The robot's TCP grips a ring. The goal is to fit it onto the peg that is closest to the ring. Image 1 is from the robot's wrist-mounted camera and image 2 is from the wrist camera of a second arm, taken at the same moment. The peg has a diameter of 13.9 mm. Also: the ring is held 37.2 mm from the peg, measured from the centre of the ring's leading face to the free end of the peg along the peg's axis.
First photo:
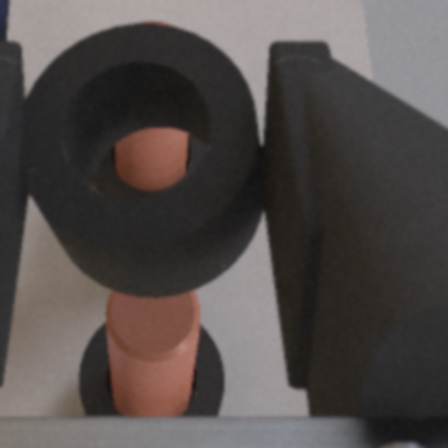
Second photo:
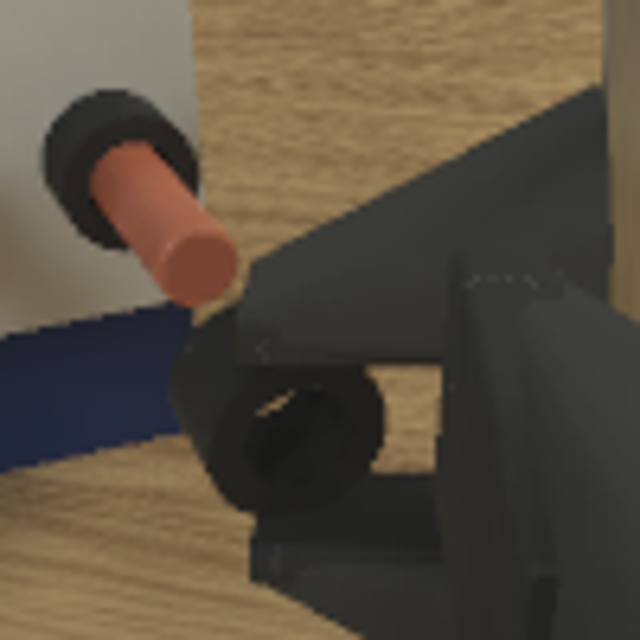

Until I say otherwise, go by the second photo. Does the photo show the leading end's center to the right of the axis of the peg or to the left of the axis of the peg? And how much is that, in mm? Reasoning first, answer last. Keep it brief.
Leading end at (255, 370), peg at (199, 268)
Gap along the axis ≈ 37.2 mm
Pushed straight on, it lands at (178, 271)
Its miss has a component of 21.2 px to the left
Scale that way ≈ 6.0 px/mm
Offset = 21.2 / 6.0 = 3.5 mm
Answer: left, 3.5 mm
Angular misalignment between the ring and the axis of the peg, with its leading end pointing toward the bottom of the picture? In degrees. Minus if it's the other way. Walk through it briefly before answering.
Leading end at (255, 370)
10 mm back along its center line: (280, 410)
If it were straight, that would be at (279, 401)
The difference has a component of 9.2 px toward the bottom of the picture
At about 6.55 px/mm, that's 9.2 / 6.55 = 1.4 mm
Its back end leans asin(1.4 / 10) = 8° that way, so its leading end points toward the top of the picture
Answer: -8
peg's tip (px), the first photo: (153, 311)
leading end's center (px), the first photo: (156, 189)
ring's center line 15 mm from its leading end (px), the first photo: (138, 137)
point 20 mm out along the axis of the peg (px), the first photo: (153, 266)
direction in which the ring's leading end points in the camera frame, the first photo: [0.14, 0.54, 0.83]
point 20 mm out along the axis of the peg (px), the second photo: (239, 318)
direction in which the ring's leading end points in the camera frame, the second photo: [-0.31, -0.44, 0.84]
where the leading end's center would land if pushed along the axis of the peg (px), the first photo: (154, 287)
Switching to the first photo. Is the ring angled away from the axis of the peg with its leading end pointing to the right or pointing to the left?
right
